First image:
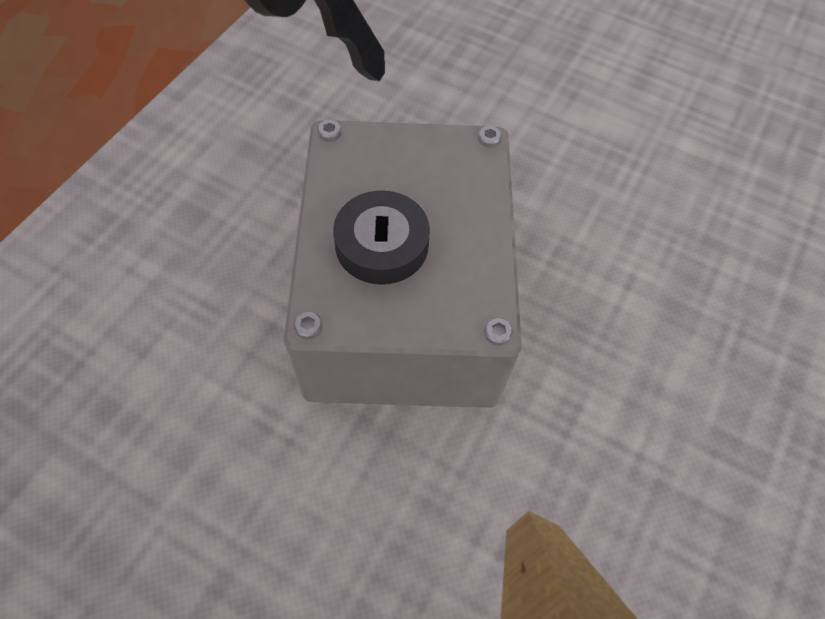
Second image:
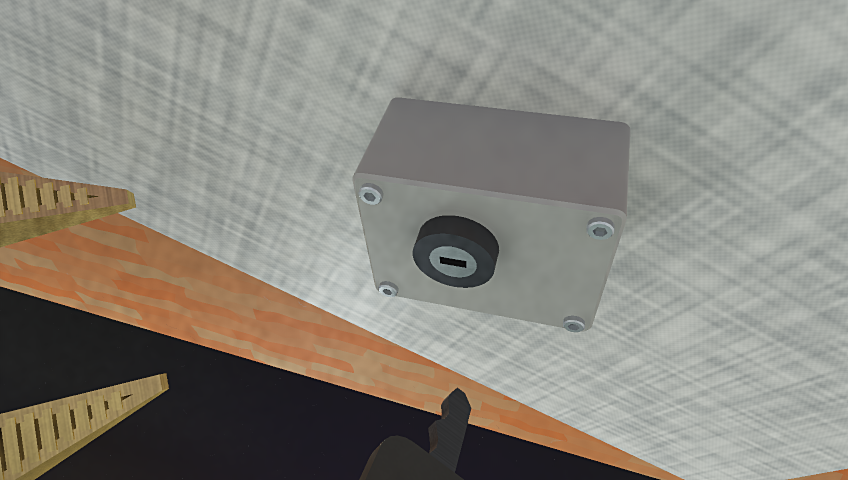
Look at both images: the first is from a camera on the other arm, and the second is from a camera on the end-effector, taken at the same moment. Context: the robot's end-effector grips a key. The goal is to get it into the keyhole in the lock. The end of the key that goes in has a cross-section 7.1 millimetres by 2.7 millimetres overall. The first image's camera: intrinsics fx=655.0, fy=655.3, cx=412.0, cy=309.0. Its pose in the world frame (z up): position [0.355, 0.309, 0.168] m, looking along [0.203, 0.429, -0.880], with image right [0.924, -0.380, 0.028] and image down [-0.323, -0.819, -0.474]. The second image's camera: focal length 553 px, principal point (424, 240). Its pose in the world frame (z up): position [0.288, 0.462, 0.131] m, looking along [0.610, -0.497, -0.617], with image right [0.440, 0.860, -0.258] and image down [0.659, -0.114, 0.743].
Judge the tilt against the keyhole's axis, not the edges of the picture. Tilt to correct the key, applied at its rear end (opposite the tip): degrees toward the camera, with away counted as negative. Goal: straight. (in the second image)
-27°

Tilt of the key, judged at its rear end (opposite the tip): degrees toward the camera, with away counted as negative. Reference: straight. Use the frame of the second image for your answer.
27°

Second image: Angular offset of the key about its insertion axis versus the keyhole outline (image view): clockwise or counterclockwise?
clockwise

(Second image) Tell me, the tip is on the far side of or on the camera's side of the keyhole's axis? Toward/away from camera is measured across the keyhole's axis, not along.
Camera's side

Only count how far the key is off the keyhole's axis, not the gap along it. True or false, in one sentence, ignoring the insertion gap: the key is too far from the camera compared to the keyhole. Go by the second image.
False, it is not too far from the camera.

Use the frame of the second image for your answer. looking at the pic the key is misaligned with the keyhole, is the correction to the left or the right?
to the left
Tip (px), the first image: (377, 76)
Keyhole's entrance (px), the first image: (381, 228)
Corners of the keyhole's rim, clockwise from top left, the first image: (376, 215), (388, 216), (387, 241), (374, 241)
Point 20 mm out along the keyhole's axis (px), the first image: (380, 173)
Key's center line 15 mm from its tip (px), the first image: (337, 14)
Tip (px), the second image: (457, 393)
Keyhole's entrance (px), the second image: (453, 262)
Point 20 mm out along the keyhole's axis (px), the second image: (434, 324)
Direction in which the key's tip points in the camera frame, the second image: [0.24, -0.37, 0.90]
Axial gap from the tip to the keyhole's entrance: 37.0 mm
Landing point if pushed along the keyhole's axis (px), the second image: (488, 266)
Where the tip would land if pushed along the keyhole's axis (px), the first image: (380, 196)

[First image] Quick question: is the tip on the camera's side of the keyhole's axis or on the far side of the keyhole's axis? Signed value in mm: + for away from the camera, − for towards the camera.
9.7
